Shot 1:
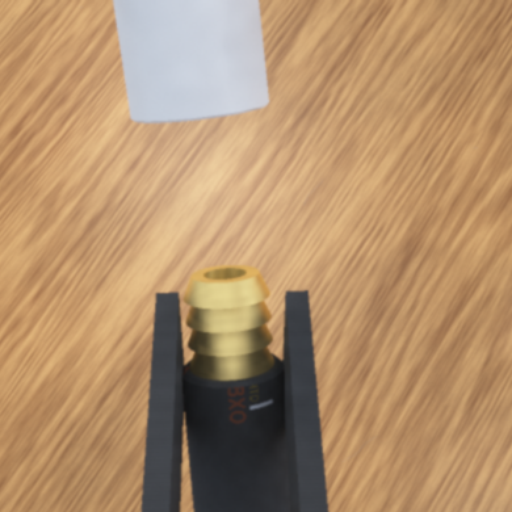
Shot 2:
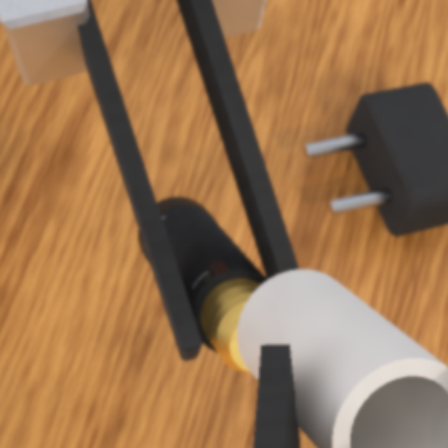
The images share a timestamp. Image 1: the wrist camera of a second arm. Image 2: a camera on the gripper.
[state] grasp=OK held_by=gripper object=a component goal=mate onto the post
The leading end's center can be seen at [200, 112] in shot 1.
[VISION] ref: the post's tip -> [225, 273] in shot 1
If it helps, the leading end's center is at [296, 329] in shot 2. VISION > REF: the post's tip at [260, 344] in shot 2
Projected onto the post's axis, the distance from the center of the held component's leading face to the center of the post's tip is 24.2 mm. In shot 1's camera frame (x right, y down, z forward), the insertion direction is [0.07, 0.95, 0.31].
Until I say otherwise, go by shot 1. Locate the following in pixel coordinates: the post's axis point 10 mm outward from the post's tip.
[219, 205]

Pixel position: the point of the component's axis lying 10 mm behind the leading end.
[189, 28]

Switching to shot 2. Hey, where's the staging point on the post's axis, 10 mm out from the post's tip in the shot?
[278, 367]

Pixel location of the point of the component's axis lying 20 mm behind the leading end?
[350, 380]

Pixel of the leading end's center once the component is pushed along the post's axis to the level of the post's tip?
[250, 275]

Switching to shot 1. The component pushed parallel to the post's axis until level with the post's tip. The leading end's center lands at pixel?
[215, 297]

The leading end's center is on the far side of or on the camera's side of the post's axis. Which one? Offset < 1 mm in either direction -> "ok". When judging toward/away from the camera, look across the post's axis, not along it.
camera's side

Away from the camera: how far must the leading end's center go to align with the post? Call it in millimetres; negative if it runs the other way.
11.7

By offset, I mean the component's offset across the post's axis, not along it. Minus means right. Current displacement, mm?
1.6 mm

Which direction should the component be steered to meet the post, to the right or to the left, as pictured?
It should be steered to the right.

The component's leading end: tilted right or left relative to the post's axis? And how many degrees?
3° right

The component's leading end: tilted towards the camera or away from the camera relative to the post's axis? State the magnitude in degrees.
1° away

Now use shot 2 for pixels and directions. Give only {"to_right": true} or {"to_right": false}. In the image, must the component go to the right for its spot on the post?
{"to_right": true}

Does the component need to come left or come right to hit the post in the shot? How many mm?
Right, 1.0 mm

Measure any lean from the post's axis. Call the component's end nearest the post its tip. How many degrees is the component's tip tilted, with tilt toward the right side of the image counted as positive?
-2°

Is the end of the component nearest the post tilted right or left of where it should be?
left

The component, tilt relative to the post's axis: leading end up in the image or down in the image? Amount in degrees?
1° down

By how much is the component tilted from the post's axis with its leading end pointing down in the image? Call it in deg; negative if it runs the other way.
1
